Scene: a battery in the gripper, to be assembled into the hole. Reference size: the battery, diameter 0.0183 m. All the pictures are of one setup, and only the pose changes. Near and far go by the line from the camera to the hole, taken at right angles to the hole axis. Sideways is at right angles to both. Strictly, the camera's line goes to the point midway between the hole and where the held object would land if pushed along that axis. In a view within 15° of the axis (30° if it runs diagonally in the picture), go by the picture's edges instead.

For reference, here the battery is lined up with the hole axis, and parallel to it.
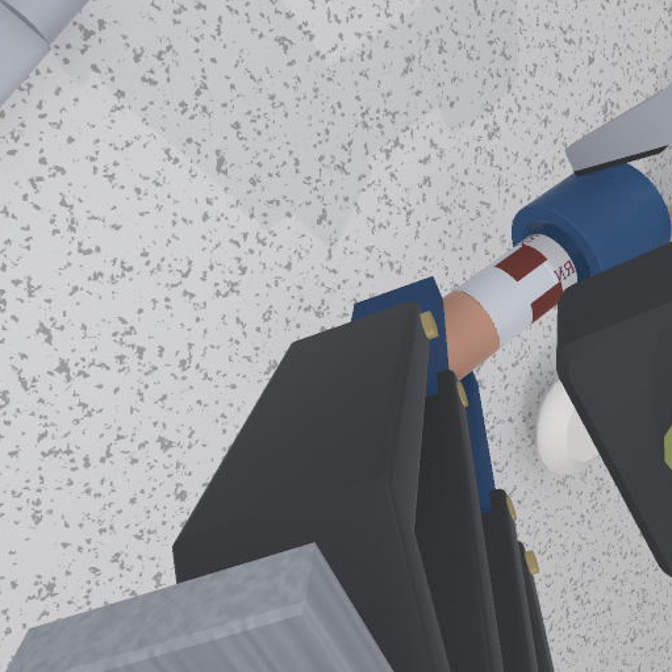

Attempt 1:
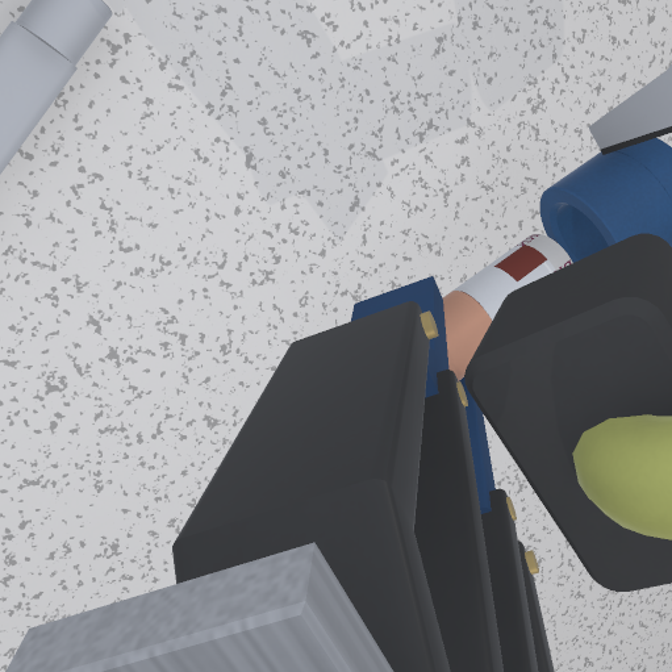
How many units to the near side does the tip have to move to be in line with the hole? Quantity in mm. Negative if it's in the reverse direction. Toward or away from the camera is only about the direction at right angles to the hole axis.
6.1

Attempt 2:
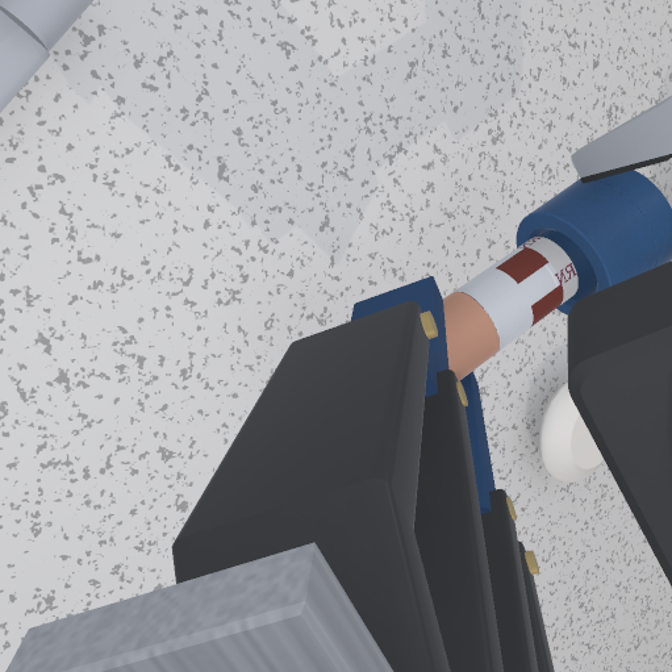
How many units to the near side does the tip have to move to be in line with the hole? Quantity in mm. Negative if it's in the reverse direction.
2.4
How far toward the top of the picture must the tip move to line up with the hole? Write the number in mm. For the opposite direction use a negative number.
-1.7

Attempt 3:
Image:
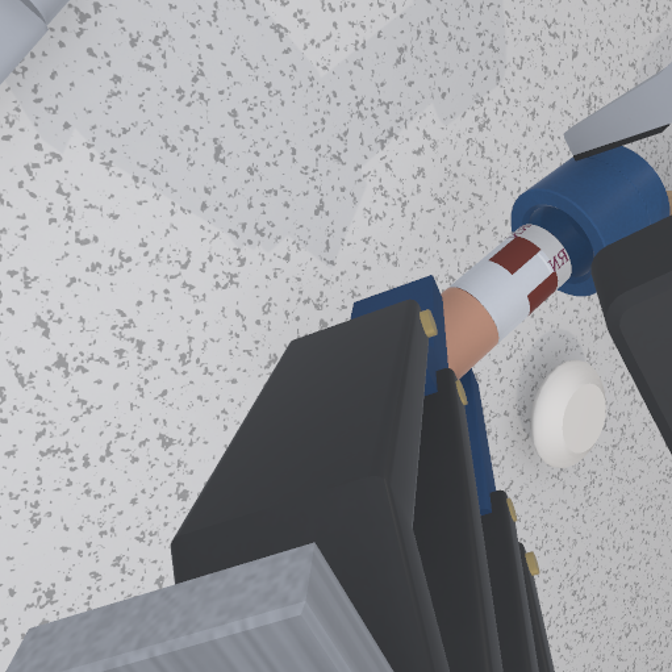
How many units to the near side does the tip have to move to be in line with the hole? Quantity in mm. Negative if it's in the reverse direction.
1.1

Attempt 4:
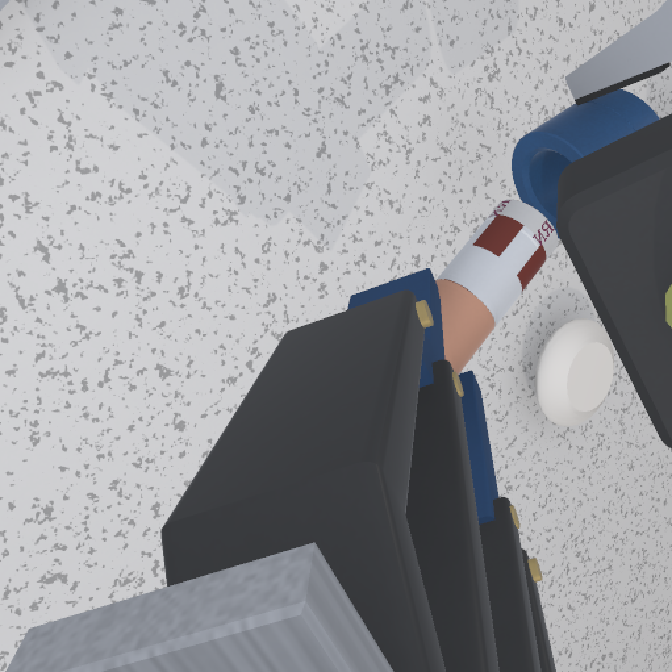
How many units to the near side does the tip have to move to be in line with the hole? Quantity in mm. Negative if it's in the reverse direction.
1.7
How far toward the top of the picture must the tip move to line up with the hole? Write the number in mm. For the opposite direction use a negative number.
3.3

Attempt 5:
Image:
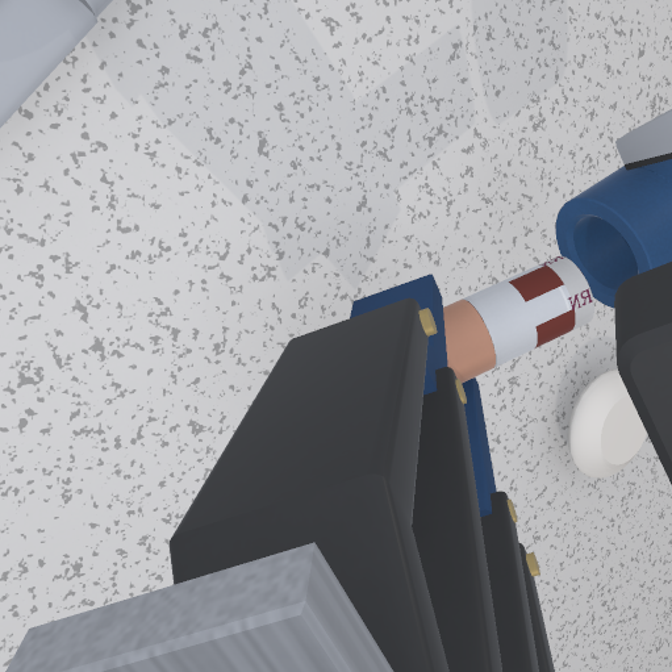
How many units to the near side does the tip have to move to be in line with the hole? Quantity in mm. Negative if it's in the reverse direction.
3.3
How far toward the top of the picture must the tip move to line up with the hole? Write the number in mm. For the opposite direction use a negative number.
2.8

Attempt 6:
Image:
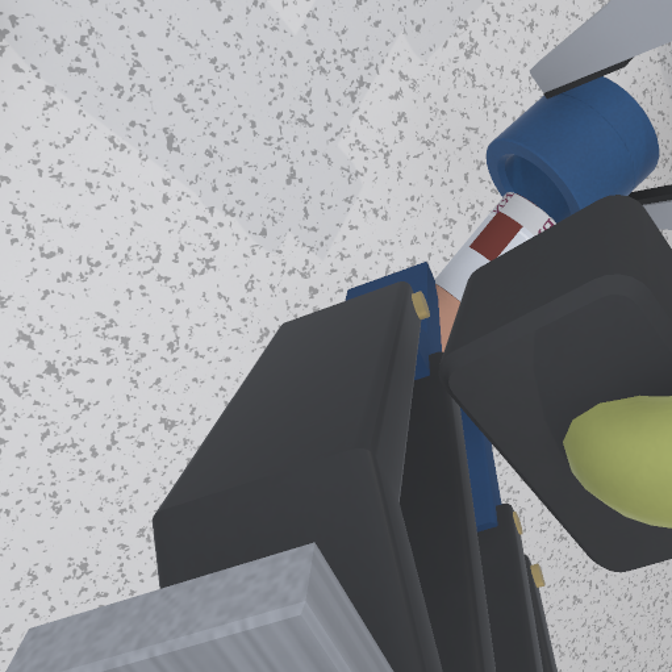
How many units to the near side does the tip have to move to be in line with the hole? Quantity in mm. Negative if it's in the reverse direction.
-2.4
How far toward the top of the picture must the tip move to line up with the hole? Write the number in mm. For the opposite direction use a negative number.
4.5

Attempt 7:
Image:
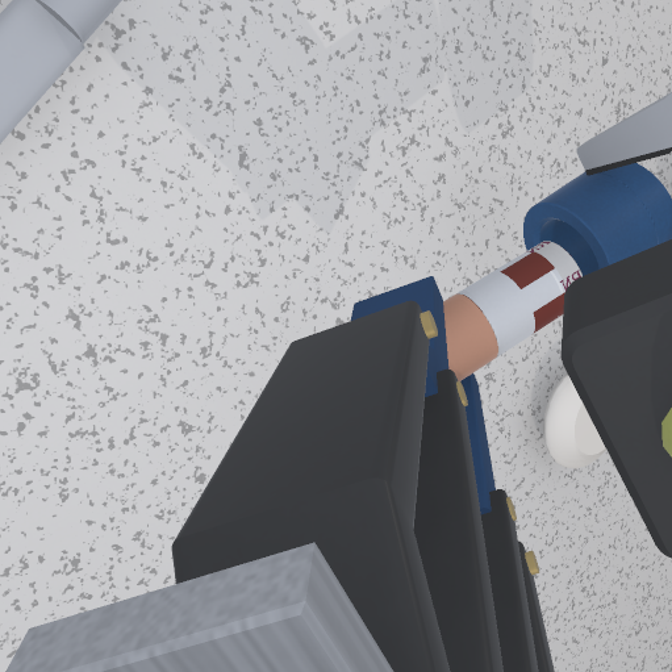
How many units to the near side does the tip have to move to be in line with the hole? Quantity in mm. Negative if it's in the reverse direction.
-6.4
